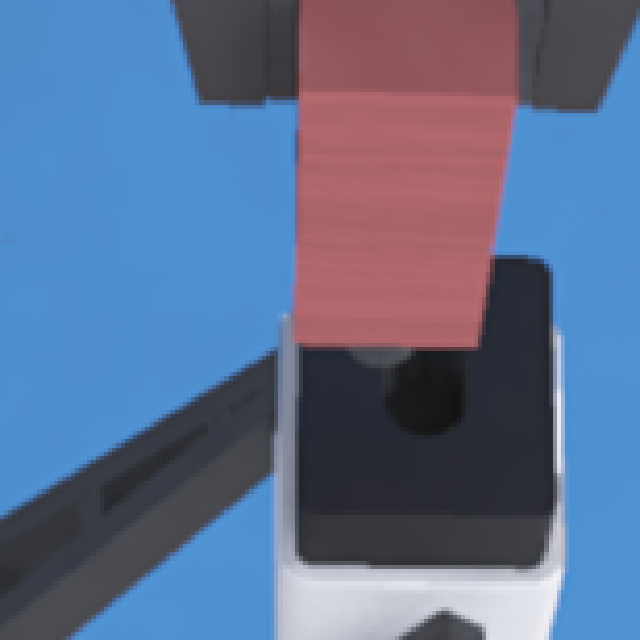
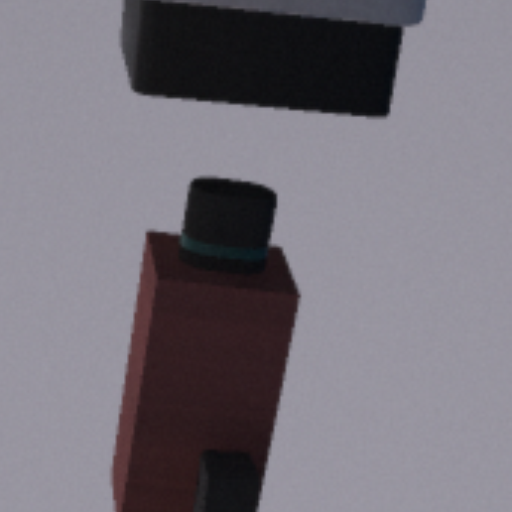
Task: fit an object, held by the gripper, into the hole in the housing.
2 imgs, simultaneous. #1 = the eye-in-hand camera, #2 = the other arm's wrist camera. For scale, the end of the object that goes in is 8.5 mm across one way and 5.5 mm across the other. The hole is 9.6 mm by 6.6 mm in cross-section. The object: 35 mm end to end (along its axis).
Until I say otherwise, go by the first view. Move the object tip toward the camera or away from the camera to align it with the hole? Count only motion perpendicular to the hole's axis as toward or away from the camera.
away

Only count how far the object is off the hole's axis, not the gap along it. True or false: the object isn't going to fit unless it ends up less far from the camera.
False

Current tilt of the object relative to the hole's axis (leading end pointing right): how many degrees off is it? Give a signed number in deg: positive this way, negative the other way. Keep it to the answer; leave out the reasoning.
-1

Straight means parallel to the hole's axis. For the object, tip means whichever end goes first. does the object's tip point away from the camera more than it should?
yes

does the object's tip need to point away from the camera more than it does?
no
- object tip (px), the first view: (379,317)
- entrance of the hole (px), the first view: (426,382)
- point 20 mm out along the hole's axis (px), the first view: (443,220)
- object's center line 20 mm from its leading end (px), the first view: (394,149)
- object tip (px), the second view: (234,188)
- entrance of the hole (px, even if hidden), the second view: (249,77)
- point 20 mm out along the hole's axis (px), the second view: (223,279)
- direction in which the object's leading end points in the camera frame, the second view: [0.17, -0.85, -0.49]
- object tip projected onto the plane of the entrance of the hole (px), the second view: (247,87)
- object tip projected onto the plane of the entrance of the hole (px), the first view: (374,389)

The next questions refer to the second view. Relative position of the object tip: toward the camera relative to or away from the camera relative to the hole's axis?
toward

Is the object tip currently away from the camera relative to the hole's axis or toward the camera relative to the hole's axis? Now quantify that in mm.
toward, 4.1 mm

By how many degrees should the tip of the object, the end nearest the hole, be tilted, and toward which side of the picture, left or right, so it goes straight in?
2° to the left

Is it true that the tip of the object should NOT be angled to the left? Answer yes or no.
no
